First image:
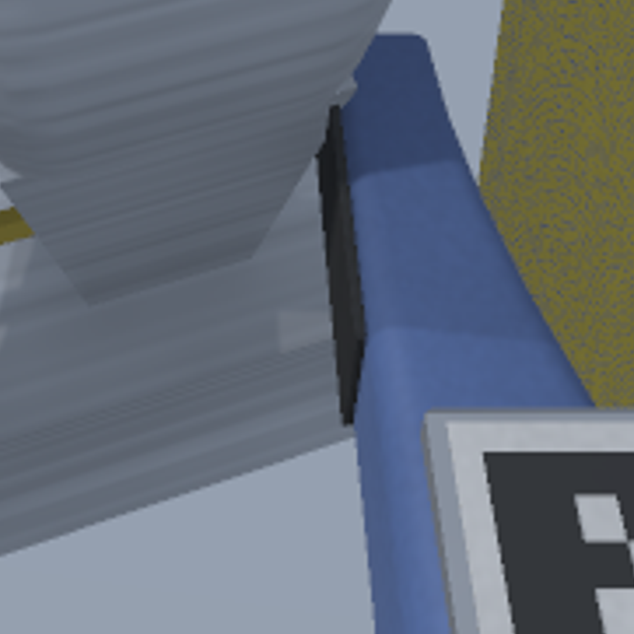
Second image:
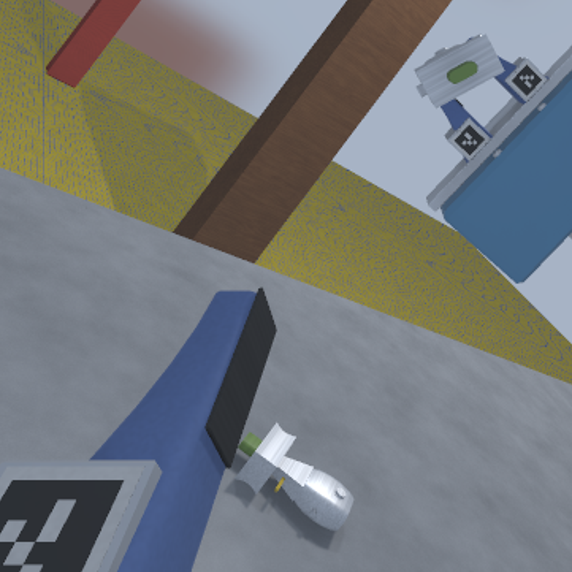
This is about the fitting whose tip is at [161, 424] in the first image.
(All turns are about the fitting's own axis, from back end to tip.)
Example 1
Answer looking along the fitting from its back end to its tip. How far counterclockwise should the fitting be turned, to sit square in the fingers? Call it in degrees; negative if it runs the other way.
-18

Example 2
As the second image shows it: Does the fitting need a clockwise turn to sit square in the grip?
no
